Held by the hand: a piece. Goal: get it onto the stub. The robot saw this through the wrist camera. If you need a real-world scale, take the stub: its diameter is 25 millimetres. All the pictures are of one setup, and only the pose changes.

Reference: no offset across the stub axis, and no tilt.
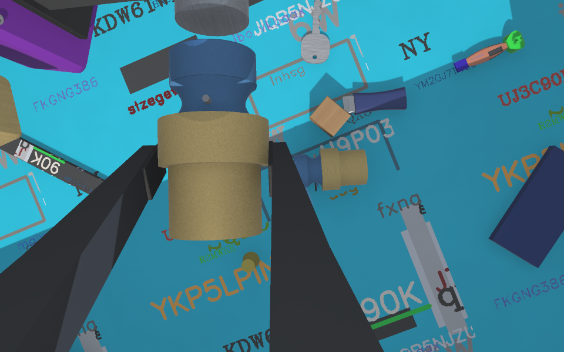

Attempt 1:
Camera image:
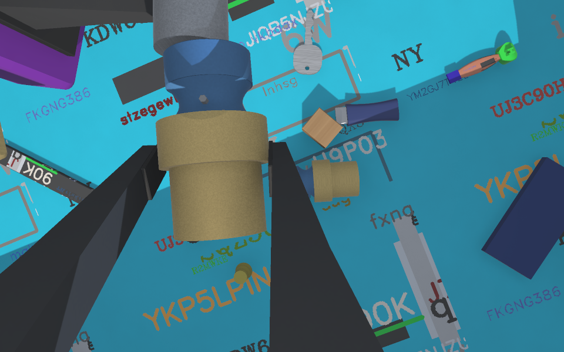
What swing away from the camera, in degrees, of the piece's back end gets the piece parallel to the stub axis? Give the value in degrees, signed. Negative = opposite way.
1

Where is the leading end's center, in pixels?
(207, 55)
